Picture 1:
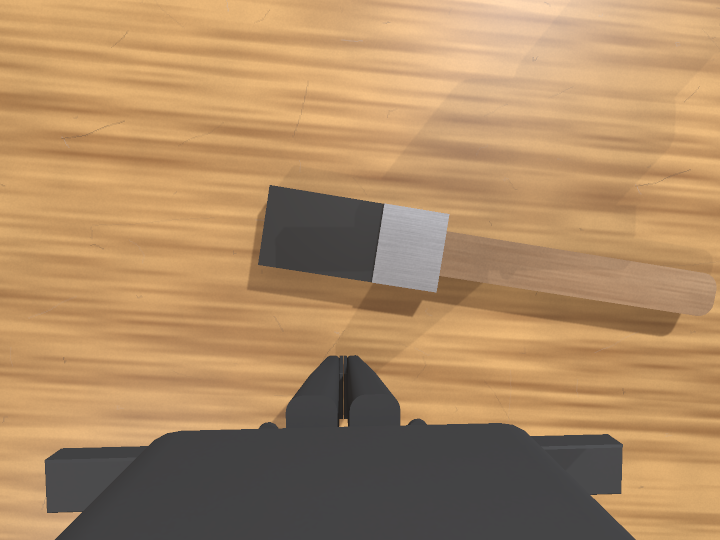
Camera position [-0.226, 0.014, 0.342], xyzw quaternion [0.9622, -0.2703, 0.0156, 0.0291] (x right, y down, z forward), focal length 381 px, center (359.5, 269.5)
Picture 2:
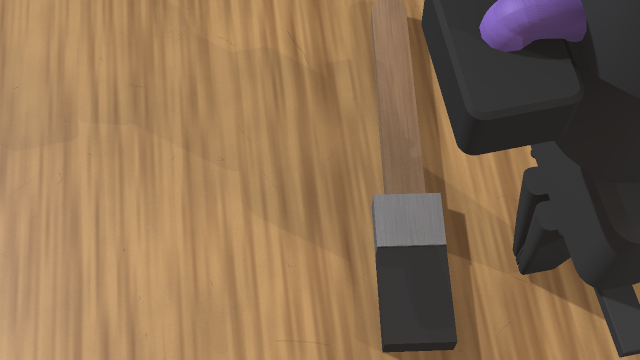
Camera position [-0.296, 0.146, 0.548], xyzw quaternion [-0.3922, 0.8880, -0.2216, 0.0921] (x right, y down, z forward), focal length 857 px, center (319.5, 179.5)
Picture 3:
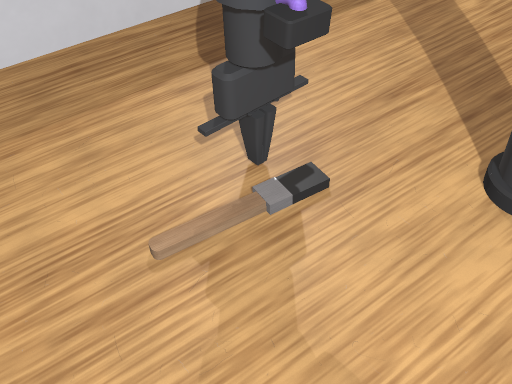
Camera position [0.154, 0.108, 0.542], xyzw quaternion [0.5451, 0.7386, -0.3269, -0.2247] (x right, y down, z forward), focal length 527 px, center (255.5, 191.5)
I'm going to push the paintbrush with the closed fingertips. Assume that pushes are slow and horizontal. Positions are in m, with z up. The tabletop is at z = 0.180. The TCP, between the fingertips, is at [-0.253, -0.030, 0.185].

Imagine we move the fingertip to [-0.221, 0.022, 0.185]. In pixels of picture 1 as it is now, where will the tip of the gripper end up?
[343, 226]

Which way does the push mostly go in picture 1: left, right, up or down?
up

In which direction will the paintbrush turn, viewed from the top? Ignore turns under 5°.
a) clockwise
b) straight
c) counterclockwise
a
